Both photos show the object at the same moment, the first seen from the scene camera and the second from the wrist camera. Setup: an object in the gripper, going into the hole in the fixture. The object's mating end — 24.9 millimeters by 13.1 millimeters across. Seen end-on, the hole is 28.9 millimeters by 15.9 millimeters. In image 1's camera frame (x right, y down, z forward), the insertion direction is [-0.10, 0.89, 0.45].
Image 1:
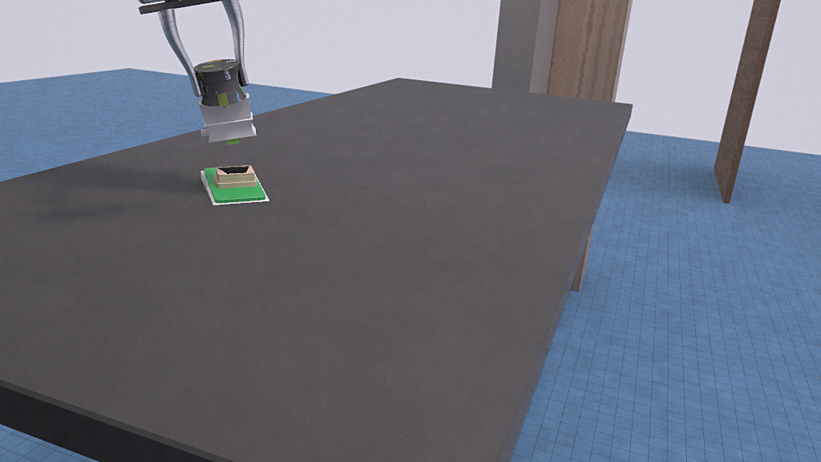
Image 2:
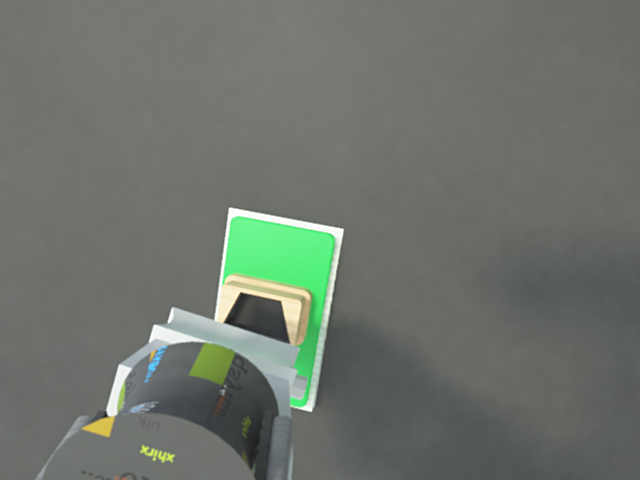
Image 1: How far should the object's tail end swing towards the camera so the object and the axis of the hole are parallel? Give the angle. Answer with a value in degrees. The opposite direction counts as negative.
-1.3
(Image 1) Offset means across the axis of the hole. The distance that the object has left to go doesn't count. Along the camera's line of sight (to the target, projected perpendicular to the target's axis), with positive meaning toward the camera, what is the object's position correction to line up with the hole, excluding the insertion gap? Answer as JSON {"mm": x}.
{"mm": 2.4}
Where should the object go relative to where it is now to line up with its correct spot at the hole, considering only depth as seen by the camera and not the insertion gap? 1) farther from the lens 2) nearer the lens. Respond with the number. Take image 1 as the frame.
2
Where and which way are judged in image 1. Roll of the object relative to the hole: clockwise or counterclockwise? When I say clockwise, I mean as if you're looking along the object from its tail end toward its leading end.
Clockwise
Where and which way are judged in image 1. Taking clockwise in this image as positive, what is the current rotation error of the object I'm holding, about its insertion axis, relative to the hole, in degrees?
+9.5°
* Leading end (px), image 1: (233, 142)
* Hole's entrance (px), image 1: (235, 170)
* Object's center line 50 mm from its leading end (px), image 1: (222, 92)
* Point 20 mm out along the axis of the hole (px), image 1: (234, 151)
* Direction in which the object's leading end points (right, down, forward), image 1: [0.07, 0.86, 0.51]
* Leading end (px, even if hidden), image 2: (232, 346)
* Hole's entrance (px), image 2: (257, 316)
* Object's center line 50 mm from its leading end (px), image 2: (191, 430)
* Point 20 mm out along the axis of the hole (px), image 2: (240, 332)
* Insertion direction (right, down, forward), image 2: [0.18, -0.13, 0.97]
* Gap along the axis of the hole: 28.1 mm
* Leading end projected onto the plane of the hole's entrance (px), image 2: (257, 321)
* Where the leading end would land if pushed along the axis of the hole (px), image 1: (234, 169)
